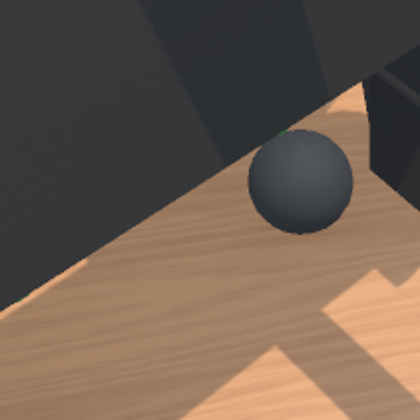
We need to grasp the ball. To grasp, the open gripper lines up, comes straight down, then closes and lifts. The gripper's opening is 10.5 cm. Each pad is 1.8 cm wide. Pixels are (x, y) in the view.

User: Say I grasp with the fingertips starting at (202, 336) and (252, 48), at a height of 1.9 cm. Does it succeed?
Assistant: No
